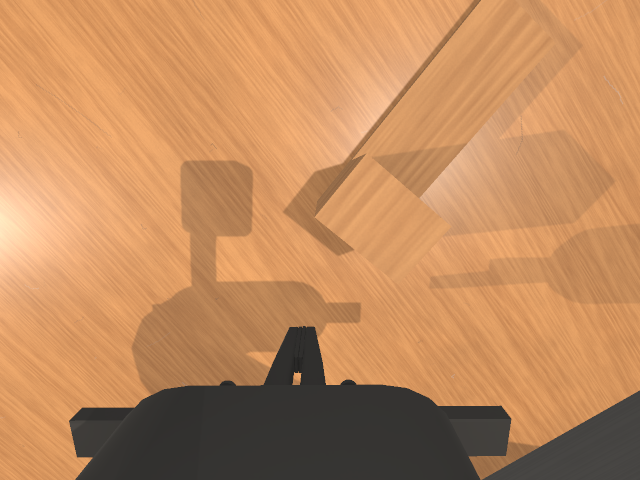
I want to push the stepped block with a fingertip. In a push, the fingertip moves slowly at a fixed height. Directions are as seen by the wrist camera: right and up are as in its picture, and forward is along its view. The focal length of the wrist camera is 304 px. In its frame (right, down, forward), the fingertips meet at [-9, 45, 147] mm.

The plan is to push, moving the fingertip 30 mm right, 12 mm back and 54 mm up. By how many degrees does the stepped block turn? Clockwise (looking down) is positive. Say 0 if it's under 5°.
0

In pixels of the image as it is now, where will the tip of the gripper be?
[367, 220]
